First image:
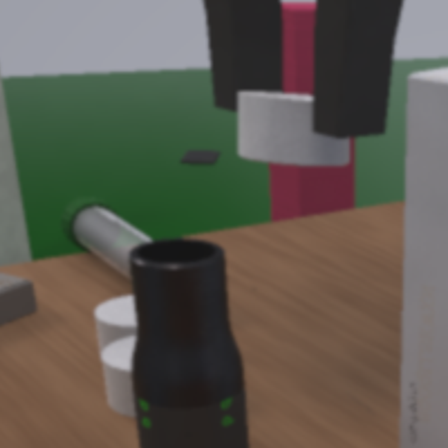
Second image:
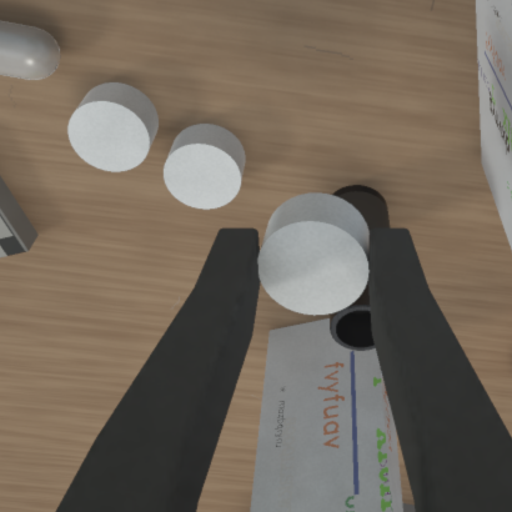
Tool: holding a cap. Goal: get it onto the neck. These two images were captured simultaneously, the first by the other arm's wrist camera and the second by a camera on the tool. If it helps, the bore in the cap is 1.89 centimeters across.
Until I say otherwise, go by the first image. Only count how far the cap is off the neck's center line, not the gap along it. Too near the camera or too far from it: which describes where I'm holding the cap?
Too far from it.
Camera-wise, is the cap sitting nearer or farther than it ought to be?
farther
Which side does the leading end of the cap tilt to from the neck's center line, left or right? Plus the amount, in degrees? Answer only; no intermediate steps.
left, 3 degrees
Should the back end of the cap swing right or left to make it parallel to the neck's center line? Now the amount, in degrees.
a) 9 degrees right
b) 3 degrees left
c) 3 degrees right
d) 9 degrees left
b
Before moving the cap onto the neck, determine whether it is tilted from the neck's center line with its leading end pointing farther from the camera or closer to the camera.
closer
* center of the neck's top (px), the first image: [177, 251]
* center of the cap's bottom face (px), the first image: [294, 159]
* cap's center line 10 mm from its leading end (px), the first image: [295, 111]
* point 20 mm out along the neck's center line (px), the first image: [167, 141]
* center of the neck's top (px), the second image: [361, 329]
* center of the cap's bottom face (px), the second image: [318, 238]
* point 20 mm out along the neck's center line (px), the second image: [364, 388]
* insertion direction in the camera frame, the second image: [0.00, -0.57, 0.82]
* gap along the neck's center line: 10 mm
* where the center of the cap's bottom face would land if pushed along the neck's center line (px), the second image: [318, 212]
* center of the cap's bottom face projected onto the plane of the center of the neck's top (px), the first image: [295, 204]
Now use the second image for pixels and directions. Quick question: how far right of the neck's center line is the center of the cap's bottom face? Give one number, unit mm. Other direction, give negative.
-10
